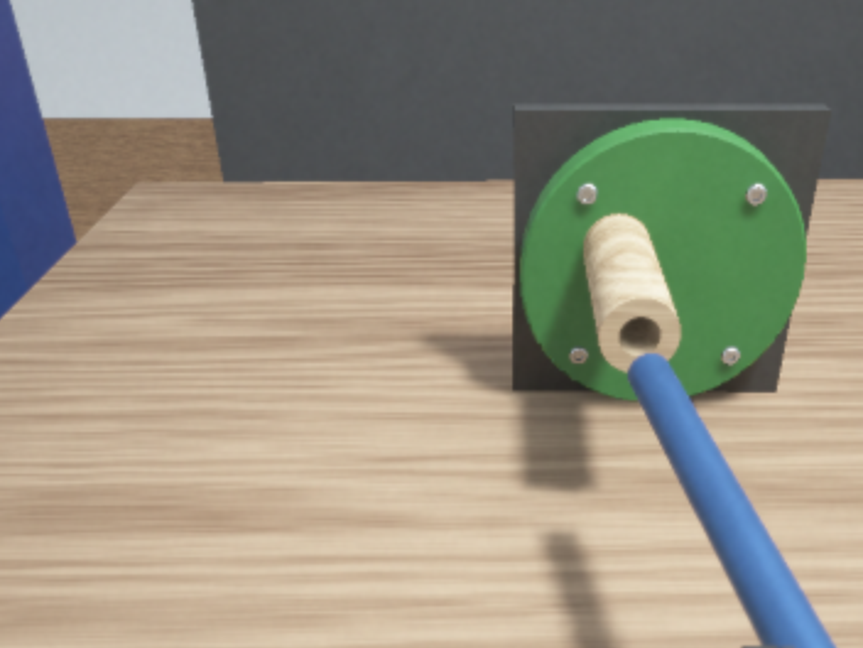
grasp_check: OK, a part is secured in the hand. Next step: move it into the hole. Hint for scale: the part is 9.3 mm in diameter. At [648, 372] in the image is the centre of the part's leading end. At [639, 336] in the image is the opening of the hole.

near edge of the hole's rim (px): [634, 317]
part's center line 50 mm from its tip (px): [723, 510]
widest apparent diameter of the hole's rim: 43 px
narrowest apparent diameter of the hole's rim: 38 px
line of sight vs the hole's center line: 26 degrees
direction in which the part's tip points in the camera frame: [-0.14, -0.60, 0.79]
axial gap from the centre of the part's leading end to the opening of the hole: 19.6 mm
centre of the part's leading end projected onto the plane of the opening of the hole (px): [638, 333]
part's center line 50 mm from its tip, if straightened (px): [683, 506]
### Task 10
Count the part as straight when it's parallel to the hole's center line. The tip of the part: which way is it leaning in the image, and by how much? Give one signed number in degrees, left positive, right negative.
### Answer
7°
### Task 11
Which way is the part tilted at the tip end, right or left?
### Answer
Left
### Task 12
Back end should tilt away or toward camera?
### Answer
toward
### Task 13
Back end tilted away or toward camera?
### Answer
away
